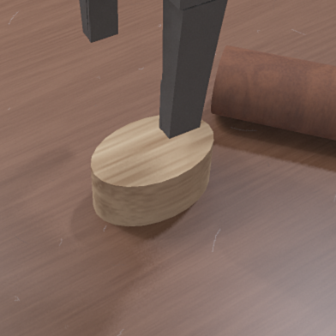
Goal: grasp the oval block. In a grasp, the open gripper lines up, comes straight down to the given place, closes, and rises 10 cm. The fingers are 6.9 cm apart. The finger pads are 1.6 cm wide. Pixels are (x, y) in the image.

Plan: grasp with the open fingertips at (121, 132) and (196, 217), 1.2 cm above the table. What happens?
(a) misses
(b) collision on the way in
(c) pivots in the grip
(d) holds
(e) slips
d
